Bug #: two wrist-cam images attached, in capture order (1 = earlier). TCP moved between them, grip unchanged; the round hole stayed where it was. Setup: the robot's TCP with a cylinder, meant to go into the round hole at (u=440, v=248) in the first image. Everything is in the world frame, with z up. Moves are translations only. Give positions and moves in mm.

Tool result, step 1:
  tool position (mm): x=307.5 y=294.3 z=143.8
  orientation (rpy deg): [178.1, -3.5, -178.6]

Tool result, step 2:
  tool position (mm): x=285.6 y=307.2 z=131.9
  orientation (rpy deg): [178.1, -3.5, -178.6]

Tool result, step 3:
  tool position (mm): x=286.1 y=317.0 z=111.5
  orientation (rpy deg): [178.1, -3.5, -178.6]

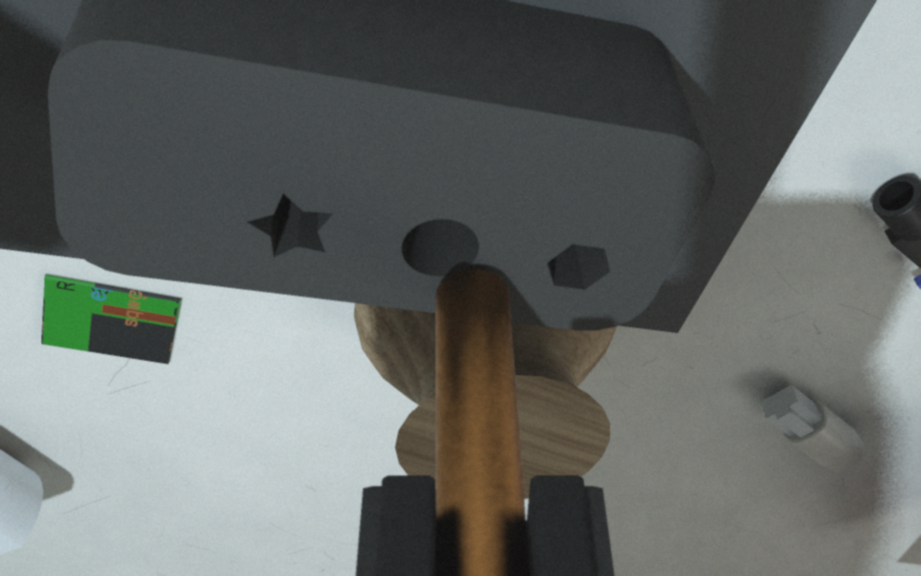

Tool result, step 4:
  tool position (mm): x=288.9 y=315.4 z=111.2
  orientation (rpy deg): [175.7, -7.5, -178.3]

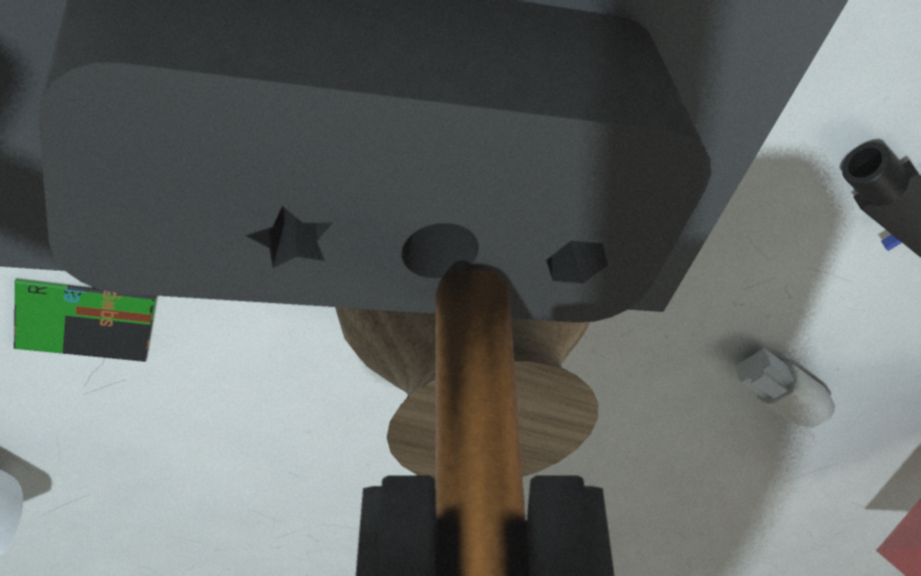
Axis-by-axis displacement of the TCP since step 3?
x=2.8 y=-1.6 z=-0.3
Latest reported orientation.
[175.7, -7.5, -178.3]
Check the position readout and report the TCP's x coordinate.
288.9 mm
